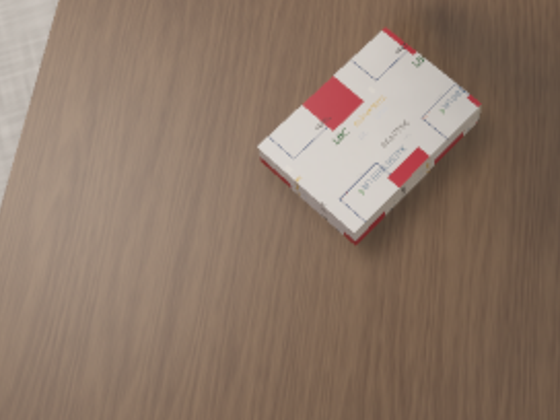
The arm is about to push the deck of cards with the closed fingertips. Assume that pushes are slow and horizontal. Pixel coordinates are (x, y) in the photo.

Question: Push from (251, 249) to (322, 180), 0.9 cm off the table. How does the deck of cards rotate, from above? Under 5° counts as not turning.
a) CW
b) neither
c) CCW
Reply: b
